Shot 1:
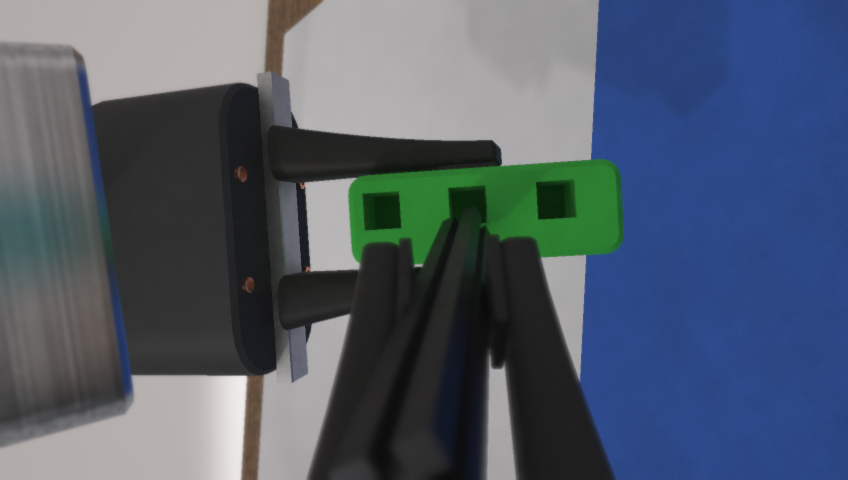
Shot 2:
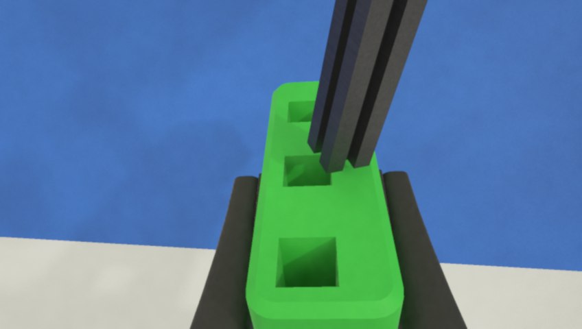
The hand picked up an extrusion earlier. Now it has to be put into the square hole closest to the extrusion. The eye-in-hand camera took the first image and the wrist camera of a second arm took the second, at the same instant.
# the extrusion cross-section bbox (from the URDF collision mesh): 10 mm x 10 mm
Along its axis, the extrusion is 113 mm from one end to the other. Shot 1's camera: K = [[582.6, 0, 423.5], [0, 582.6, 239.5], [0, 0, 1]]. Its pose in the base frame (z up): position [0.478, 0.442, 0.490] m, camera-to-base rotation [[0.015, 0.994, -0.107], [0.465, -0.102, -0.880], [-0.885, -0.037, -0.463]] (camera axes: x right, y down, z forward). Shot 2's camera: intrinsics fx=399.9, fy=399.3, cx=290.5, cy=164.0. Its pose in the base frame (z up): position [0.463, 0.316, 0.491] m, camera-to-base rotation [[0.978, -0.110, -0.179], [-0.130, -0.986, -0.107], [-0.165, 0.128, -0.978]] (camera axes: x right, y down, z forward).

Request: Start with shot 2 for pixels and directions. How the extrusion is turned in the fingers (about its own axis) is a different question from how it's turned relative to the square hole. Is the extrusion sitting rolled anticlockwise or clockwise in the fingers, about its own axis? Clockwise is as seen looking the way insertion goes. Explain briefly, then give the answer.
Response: Across its tip, its midline runs from (316, 157) to (357, 150)
Square in the fingers, that would run from (314, 150) to (360, 157)
So it's rolled about 26° anticlockwise
Answer: anticlockwise
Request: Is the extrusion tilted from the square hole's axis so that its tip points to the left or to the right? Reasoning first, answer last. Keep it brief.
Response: Tip at (337, 153)
20 mm back along its center line: (360, 70)
If it were straight, that would be at (337, 67)
The difference has a component of 22.2 px to the right
At about 5.61 px/mm, that's 22.2 / 5.61 = 4.0 mm
Its rear end leans asin(4.0 / 20) = 12° that way, so its tip points to the left
Answer: left
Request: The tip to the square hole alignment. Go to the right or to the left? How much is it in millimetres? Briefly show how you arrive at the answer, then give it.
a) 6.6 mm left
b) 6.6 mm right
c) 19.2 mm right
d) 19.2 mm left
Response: Tip at (337, 153), square hole at (307, 170)
Gap along the axis ≈ 4.7 mm
Pushed straight in, it lands at (337, 170)
Its miss has a component of 30.1 px to the right
Scale that way ≈ 4.54 px/mm
Offset = 30.1 / 4.54 = 6.6 mm
Answer: a
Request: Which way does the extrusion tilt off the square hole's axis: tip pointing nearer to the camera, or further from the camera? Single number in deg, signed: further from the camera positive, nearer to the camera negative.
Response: 3
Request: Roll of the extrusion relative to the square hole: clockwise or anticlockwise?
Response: anticlockwise
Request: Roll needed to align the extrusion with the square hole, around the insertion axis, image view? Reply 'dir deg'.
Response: cw 24
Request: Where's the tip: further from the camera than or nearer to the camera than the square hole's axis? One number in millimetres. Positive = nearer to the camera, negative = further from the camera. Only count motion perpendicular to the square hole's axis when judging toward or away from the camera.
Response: 0.5
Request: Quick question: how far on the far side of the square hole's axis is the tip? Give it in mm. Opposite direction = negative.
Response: -0.5
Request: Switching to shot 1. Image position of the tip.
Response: (467, 229)
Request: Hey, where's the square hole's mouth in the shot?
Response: (467, 205)
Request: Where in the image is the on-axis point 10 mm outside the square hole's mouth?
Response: (467, 203)
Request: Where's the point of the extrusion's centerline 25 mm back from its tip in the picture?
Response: (462, 251)
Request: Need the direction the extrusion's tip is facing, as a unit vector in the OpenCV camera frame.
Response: [0.12, -0.22, 0.97]
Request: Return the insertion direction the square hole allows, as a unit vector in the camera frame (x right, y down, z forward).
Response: [0.08, -0.02, 1.00]
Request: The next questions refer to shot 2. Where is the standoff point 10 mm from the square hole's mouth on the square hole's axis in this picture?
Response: (305, 133)
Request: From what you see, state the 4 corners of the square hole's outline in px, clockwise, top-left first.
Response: (284, 156), (330, 154), (332, 185), (282, 186)
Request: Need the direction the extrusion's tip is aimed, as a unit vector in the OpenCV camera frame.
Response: [-0.13, 0.73, 0.67]
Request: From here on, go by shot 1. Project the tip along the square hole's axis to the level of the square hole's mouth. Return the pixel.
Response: (467, 228)
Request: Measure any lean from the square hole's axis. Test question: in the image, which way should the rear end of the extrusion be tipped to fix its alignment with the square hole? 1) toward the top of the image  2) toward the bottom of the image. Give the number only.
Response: 1
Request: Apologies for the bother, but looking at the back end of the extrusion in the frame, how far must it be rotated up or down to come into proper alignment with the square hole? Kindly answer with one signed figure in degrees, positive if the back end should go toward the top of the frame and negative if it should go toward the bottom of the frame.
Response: +12°
